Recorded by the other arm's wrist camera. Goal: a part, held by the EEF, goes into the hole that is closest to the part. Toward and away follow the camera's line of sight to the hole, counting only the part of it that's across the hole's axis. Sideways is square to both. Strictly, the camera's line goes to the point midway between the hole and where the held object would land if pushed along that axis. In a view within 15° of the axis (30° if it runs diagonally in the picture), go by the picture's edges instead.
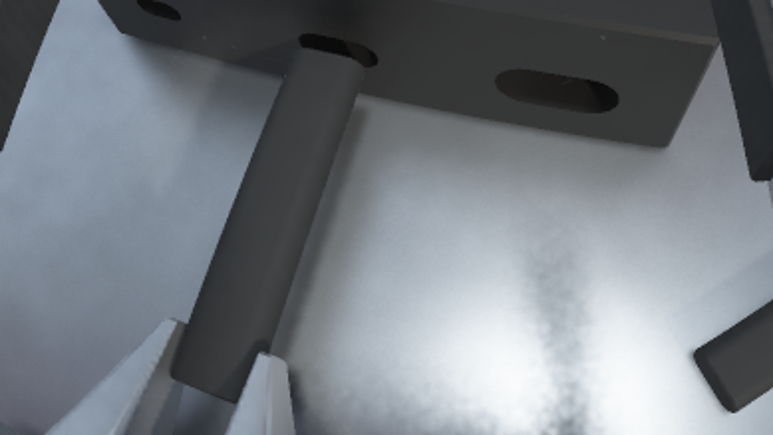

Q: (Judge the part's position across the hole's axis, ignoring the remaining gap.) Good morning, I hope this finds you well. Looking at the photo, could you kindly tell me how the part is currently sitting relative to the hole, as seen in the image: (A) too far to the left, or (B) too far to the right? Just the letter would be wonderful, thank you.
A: A
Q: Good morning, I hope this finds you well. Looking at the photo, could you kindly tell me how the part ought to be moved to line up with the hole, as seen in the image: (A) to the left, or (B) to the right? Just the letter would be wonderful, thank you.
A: B
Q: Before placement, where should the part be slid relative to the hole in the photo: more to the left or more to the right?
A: It should be slid more to the right.
